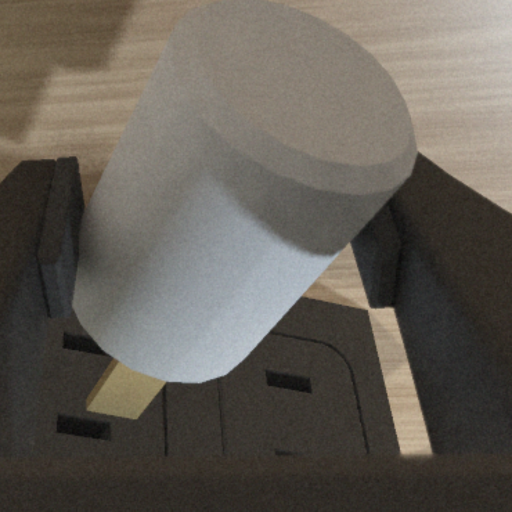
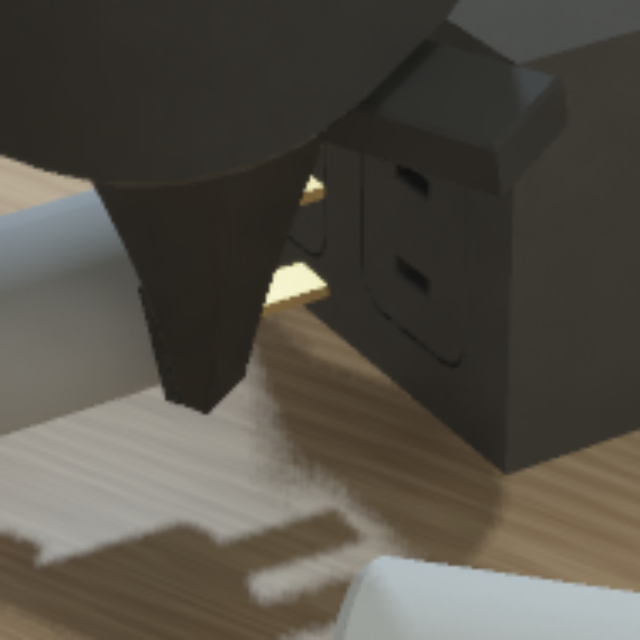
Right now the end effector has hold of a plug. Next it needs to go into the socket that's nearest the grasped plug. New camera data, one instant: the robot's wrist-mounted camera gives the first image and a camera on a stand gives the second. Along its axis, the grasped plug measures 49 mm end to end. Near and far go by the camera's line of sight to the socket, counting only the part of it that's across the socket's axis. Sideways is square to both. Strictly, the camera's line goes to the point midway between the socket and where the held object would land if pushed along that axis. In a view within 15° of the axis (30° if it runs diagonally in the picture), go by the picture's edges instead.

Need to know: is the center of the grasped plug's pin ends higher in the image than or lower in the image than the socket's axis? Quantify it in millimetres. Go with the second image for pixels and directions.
Higher, 3 mm

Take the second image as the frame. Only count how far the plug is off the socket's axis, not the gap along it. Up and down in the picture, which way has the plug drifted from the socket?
Up

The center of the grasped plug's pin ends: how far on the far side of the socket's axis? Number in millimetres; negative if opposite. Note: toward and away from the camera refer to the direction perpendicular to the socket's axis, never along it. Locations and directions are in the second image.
-2

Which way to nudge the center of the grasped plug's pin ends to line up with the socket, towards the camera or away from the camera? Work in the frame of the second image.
Away

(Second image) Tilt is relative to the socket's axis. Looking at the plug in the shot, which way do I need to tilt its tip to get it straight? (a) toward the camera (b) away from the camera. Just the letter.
b

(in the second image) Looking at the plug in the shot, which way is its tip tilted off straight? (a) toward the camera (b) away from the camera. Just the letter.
a

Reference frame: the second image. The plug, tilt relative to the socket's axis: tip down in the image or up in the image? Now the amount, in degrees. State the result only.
Up, 0.4°
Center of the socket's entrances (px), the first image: x=86, y=383
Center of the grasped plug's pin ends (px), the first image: x=111, y=363
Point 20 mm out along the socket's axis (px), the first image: x=131, y=310
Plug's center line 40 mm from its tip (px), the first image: x=256, y=146
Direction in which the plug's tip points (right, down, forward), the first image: [-0.32, 0.65, 0.69]
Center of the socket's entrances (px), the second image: x=412, y=229
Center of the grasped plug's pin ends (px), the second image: x=315, y=230
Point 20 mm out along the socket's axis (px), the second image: x=264, y=273
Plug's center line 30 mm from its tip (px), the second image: x=79, y=302
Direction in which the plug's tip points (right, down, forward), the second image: [0.89, -0.33, 0.32]
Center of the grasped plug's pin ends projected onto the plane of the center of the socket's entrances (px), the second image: x=414, y=200
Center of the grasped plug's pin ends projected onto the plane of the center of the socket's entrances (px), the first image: x=82, y=409
